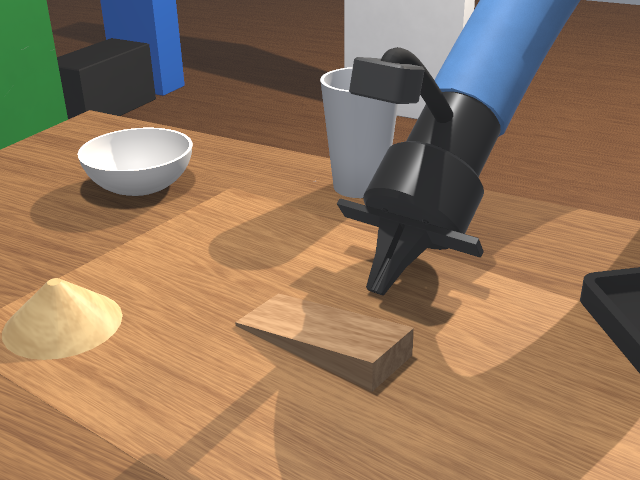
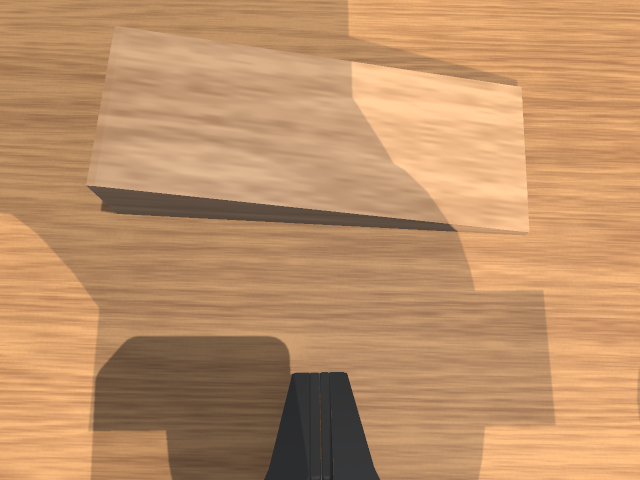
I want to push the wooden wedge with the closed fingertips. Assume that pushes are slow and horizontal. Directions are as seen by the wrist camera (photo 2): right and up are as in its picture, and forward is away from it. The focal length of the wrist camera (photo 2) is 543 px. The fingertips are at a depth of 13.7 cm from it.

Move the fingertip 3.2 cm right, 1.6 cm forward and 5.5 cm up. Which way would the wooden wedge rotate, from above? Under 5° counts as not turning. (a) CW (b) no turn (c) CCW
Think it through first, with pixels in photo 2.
The push goes from (319, 376) to (433, 167).
In photo 2, it goes mostly up.
The center of mass is at (273, 136). Projected to the push's height, it's at (274, 141).
The push's line passes right of the center of mass.
Pushing up, right of the center of mass, turns it counterclockwise.
Answer: c

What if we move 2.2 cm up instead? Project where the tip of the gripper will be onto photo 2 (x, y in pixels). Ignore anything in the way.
(319, 290)
